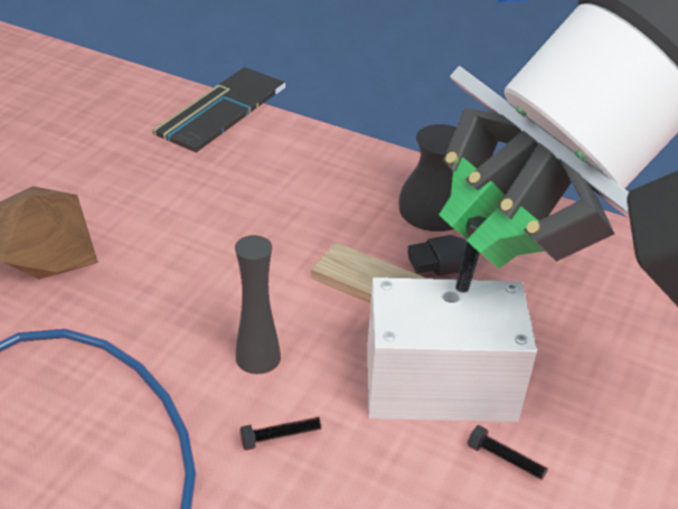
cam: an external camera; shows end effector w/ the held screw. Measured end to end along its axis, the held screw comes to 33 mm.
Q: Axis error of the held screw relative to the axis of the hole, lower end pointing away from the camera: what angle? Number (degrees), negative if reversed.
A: -5
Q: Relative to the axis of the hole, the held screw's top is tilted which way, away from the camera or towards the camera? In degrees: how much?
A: away, 5°
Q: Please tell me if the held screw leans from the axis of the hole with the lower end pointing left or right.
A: left
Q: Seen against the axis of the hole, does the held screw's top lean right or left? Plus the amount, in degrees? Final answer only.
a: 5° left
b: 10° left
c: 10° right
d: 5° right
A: d
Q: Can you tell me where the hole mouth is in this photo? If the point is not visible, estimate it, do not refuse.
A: [451, 295]
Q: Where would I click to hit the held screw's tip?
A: [461, 288]
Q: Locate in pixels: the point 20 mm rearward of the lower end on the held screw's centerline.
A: [473, 249]
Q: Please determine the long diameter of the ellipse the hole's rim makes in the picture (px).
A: 17 px
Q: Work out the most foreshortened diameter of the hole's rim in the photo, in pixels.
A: 12 px
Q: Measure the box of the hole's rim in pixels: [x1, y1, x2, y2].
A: [442, 289, 459, 301]
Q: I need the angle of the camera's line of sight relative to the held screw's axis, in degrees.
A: 53°
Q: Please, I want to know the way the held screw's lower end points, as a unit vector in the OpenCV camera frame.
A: [-0.13, 0.74, 0.66]
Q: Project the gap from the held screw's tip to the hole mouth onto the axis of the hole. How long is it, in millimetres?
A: 5 mm
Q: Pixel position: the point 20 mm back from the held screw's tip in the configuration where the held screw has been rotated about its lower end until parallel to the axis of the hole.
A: [468, 251]
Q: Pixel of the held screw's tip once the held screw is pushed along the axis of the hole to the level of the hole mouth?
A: [460, 297]
